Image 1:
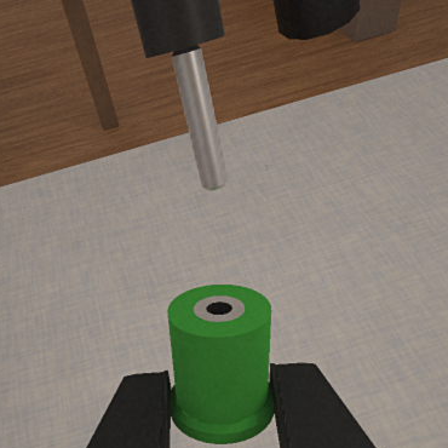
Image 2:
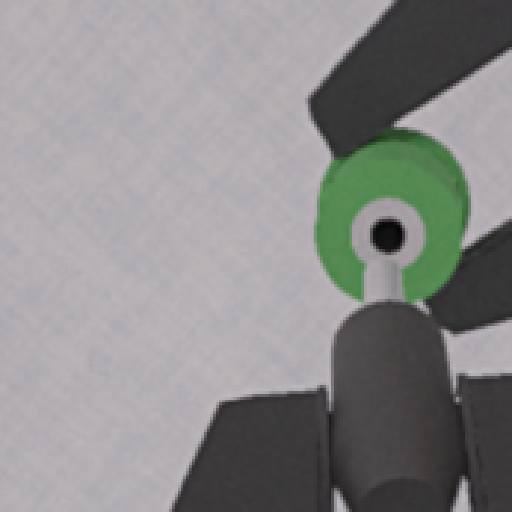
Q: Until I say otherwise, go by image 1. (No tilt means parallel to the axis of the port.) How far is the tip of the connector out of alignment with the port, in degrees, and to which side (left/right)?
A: 11 degrees, right
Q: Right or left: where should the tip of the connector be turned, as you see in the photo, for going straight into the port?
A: left
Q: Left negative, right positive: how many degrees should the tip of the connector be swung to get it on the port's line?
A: -11°
